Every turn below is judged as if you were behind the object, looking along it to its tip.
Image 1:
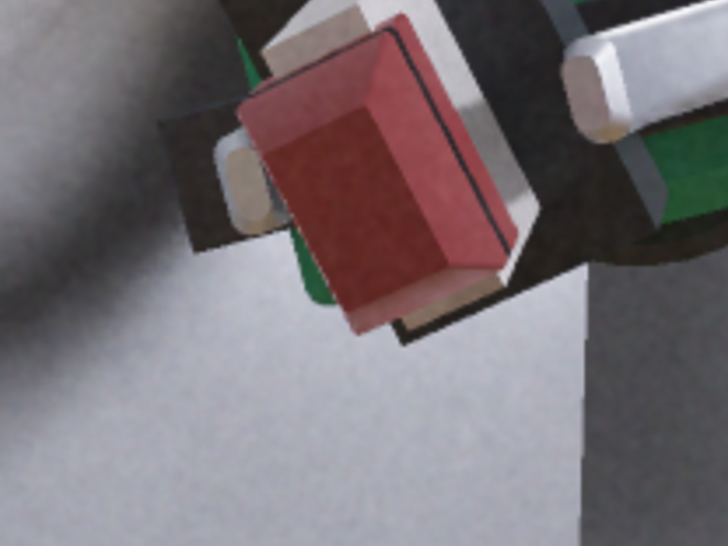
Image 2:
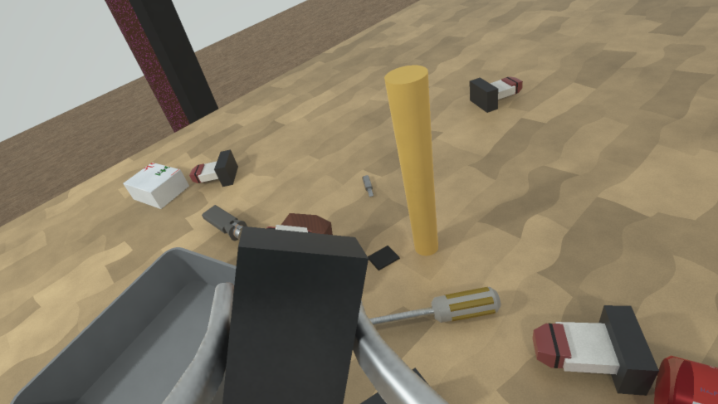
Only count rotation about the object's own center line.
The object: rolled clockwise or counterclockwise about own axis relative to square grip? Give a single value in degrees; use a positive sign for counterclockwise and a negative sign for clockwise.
-11
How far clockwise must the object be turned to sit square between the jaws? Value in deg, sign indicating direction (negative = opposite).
-11
